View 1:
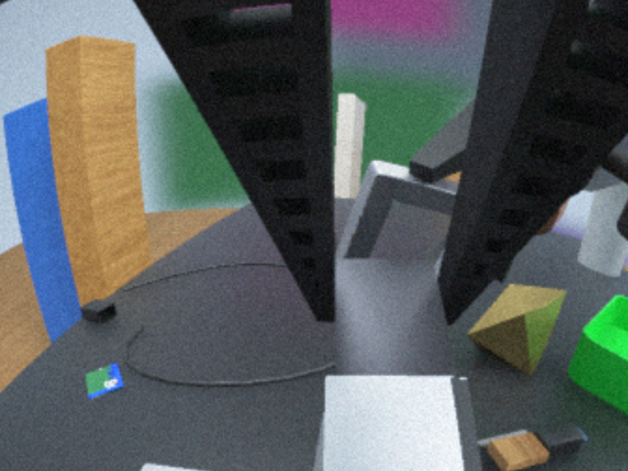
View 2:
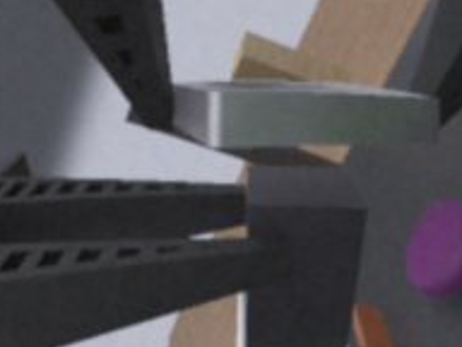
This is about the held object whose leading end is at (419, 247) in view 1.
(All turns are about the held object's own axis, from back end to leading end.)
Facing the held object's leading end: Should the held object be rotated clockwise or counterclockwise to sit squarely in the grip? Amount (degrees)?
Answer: Counterclockwise, 17°

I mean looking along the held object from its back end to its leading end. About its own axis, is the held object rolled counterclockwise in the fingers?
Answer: Yes

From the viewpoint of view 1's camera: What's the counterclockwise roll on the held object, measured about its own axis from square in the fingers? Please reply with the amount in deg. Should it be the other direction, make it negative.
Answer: -17
